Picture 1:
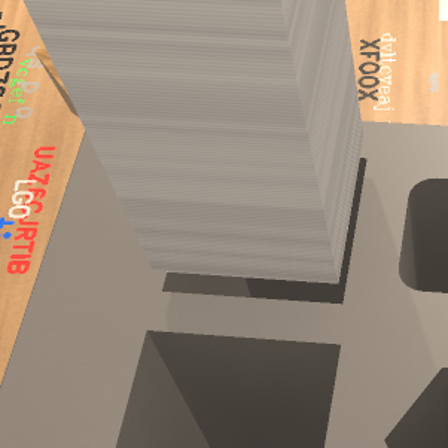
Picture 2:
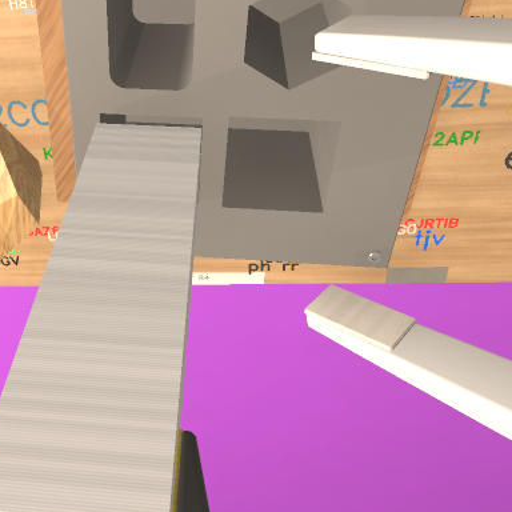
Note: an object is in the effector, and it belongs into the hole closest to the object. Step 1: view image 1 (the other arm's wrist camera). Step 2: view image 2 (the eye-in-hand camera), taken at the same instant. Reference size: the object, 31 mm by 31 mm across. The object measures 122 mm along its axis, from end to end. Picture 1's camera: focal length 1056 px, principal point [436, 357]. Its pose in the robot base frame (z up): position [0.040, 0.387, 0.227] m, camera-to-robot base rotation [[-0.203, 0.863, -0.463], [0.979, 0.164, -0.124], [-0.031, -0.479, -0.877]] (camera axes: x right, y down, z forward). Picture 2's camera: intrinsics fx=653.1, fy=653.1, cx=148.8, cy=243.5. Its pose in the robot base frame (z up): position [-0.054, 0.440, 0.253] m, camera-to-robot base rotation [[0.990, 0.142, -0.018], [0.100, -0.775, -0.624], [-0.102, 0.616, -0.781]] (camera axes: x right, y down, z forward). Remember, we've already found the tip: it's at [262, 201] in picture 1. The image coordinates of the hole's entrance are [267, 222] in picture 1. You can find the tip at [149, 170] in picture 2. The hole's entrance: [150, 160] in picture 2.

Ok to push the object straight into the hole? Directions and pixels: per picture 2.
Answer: Yes. It's lined up and straight, so push it straight in.
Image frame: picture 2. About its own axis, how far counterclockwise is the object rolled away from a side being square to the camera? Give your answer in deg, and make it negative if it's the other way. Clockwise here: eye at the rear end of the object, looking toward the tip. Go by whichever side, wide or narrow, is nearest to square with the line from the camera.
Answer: 10
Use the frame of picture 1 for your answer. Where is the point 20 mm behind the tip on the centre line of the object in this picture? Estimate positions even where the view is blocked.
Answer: [239, 122]
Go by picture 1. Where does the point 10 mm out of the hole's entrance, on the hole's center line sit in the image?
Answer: [257, 187]
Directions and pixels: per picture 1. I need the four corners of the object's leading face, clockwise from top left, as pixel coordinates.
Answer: [192, 126], [363, 136], [338, 283], [153, 271]
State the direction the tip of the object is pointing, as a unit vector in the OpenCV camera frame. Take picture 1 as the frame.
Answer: [0.03, 0.48, 0.88]
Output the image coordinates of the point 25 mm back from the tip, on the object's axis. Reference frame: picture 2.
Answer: [139, 218]
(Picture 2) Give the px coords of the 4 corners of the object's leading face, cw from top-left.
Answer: [96, 123], [201, 128], [197, 214], [101, 209]
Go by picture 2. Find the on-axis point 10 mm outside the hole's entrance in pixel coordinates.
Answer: [147, 177]
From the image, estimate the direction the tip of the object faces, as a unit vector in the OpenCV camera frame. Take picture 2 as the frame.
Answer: [0.10, -0.62, 0.78]
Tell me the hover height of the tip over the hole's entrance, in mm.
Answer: 6.2
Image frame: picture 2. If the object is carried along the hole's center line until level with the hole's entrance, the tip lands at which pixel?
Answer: [151, 160]
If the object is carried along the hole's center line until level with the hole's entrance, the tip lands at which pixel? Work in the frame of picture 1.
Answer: [268, 222]
